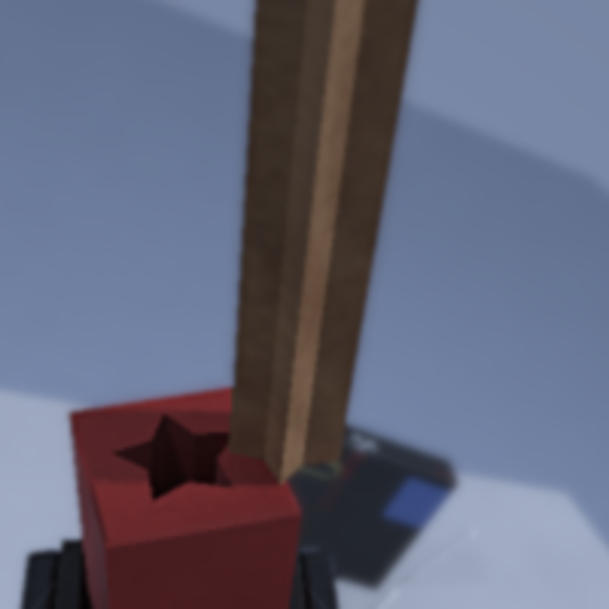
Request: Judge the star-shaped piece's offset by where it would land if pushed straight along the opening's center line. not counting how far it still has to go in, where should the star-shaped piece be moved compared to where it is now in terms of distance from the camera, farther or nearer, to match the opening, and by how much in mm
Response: nearer, 2 mm
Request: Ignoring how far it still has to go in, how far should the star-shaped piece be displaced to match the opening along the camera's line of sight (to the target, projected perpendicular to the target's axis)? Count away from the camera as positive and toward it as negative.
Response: -2 mm
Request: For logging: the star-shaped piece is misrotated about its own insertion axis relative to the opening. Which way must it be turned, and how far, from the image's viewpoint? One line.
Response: clockwise 14 degrees
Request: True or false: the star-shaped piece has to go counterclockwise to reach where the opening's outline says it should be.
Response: False.
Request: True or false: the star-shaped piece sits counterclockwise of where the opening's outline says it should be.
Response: True.
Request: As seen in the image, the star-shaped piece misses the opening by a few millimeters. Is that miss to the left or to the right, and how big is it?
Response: To the right, 8 mm
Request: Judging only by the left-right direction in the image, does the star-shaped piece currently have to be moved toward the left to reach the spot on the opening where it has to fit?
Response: Yes
